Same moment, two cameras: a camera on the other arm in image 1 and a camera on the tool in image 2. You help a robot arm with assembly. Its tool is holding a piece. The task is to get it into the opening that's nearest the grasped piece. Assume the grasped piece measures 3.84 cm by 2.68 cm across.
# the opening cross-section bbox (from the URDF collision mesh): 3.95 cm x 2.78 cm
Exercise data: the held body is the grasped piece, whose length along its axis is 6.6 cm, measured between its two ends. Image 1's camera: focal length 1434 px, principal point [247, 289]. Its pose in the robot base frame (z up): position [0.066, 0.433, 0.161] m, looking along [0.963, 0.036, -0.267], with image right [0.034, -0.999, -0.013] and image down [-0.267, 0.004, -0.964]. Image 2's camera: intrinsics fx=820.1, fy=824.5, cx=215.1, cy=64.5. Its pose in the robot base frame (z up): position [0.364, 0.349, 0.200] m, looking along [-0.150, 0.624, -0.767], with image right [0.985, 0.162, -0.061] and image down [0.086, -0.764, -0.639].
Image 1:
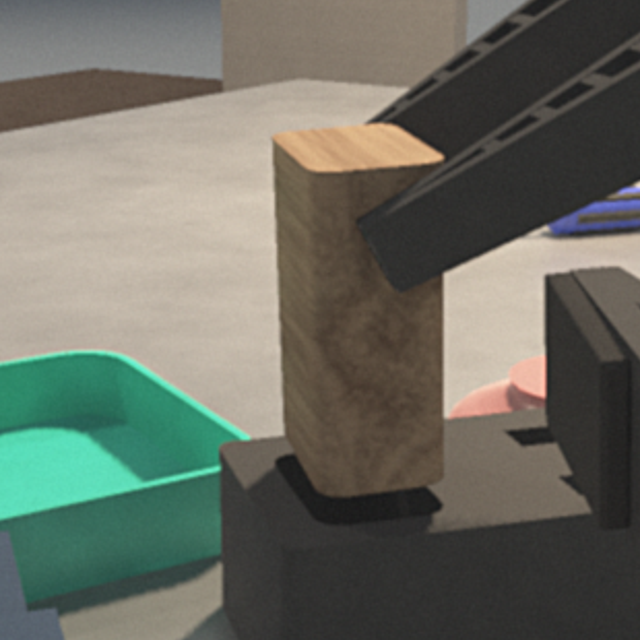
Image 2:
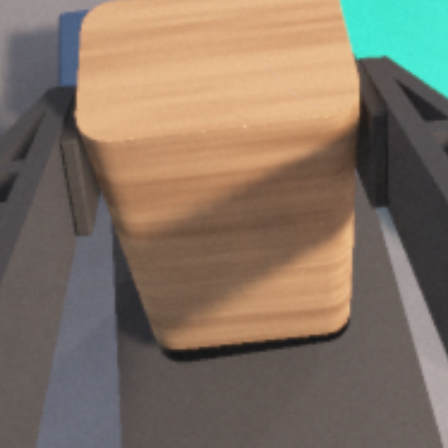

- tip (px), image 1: [360, 452]
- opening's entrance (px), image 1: [355, 482]
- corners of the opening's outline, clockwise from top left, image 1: [268, 455], [385, 442], [451, 512], [320, 528]
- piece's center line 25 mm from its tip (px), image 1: [358, 341]
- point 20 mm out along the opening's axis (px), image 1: [356, 394]
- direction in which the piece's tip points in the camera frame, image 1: [0.04, 0.95, 0.31]
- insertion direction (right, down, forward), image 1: [0.01, 0.96, 0.27]
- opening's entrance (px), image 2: [247, 286]
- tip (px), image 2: [246, 276]
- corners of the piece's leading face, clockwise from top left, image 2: [150, 229], [331, 208], [354, 330], [153, 352]
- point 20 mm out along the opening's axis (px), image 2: [243, 240]
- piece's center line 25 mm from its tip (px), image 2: [236, 209]
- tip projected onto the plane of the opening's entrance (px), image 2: [247, 291]
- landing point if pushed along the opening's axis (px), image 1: [360, 482]
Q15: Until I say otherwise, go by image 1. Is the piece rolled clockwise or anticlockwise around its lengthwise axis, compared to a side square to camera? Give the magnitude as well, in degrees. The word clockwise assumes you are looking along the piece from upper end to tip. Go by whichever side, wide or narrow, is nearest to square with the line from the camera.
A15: 15.3° anticlockwise
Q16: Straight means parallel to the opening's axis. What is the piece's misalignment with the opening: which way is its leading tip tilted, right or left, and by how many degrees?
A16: Right, 1.6 degrees
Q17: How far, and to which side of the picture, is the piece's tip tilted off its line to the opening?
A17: 1.6° to the right
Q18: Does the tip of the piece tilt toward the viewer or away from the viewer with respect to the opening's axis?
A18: away
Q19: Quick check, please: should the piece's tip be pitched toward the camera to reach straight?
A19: Yes
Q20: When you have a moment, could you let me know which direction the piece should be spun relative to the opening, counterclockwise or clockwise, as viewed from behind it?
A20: Counterclockwise
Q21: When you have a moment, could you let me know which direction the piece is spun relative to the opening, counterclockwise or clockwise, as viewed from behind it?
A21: Clockwise
